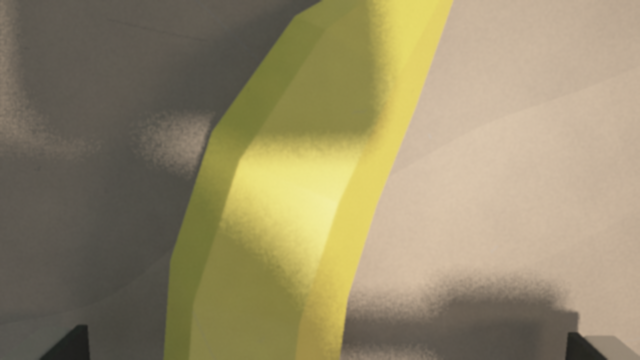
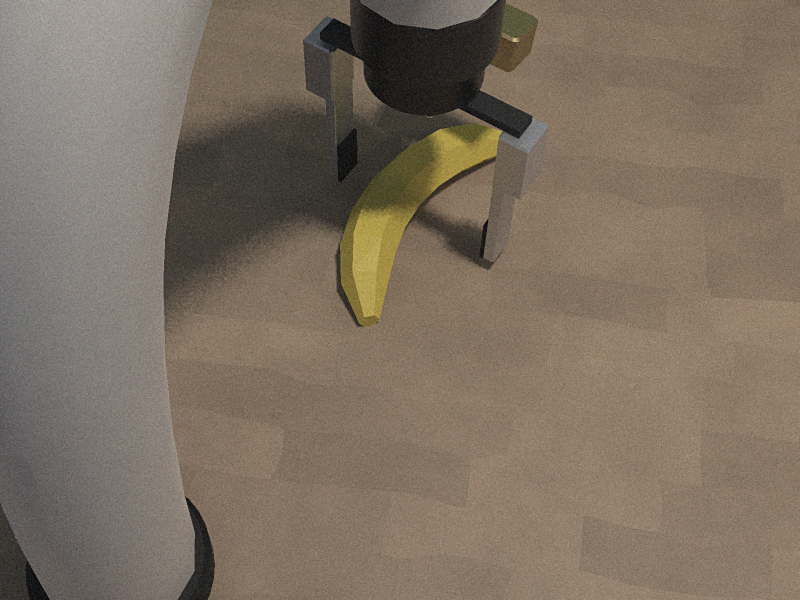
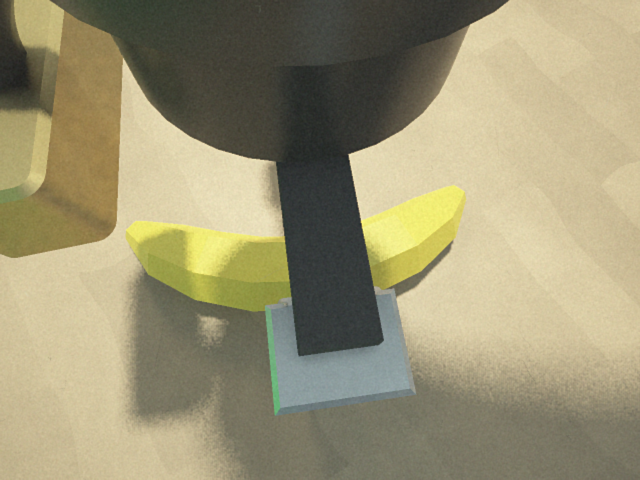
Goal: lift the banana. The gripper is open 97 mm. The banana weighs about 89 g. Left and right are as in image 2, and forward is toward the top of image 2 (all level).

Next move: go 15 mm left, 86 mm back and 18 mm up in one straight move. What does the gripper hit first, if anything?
Nothing
